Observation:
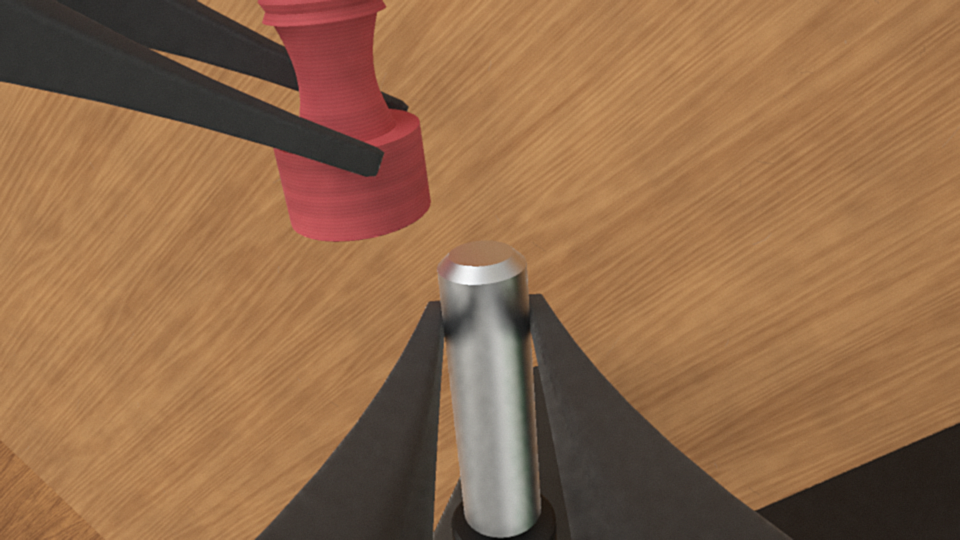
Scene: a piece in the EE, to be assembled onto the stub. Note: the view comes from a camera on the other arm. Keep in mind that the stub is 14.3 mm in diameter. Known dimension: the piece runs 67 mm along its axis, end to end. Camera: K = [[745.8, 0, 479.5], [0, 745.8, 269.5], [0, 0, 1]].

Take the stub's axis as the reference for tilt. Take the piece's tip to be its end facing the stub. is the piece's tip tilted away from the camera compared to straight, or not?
yes
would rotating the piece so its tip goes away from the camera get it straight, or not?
no
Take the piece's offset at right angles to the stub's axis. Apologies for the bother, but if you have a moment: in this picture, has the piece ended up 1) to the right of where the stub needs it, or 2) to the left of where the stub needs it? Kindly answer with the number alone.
2
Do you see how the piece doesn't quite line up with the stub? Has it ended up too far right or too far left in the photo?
It's ended up too far left.
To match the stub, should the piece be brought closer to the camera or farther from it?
Closer
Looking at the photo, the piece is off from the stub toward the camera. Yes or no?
No
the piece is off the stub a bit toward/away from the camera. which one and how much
away, 19.9 mm
